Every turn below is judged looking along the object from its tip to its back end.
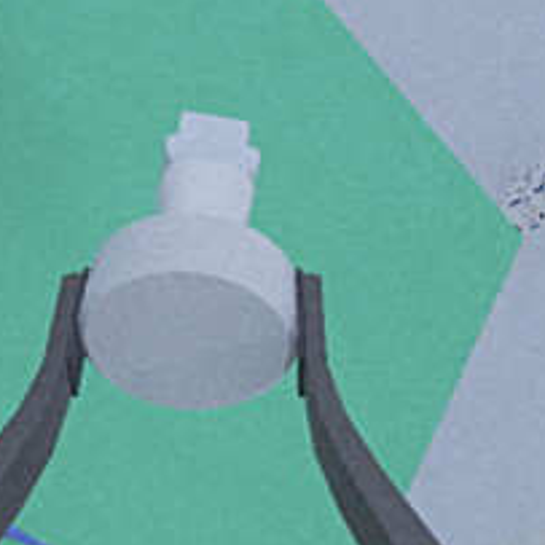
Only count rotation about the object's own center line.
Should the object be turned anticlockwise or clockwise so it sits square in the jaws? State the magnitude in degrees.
Clockwise, 11°
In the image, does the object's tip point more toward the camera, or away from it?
Away
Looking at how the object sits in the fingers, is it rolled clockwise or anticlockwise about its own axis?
Anticlockwise
